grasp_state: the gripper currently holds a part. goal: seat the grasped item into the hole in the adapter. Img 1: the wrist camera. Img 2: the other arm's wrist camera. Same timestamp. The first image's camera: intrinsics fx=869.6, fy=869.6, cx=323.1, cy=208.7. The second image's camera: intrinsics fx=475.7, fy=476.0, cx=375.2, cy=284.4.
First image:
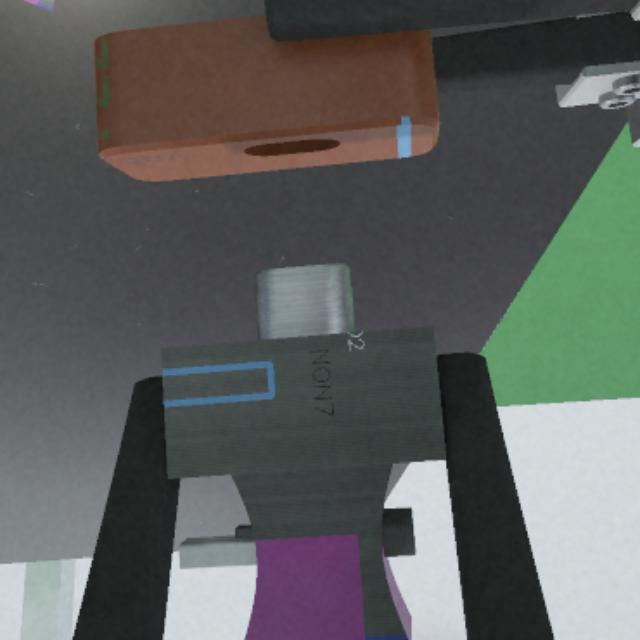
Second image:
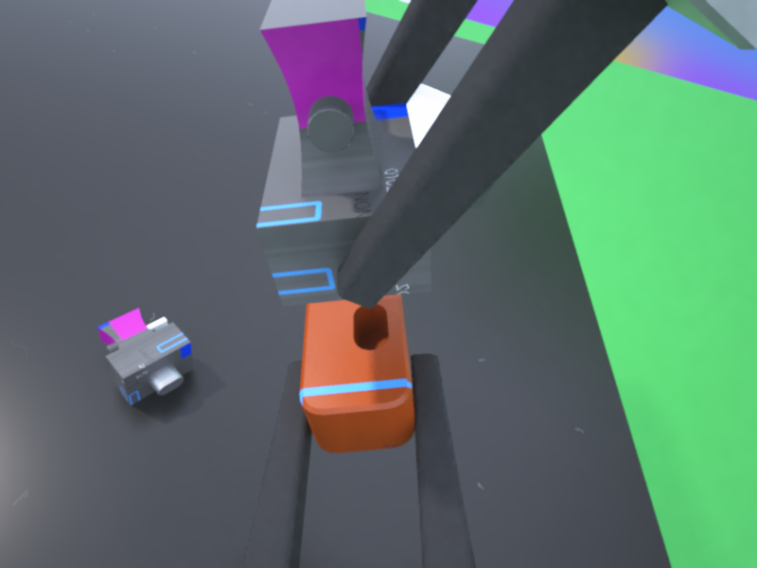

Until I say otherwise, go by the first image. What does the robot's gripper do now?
It's lined up and straight, so push it straight in.

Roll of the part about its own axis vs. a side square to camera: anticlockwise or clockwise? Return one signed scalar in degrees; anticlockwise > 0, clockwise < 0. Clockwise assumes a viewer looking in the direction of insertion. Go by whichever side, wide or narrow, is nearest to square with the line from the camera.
6.6
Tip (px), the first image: x=301, y=268
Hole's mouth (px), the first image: x=292, y=147
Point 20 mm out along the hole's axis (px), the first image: x=303, y=298
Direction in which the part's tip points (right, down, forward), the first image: [-0.08, -0.98, 0.16]
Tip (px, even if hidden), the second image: x=361, y=269
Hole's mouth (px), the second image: x=370, y=325
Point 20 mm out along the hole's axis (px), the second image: x=358, y=254
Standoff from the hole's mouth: 16.1 mm
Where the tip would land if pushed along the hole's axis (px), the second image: x=370, y=325
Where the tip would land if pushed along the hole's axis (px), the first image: x=292, y=147
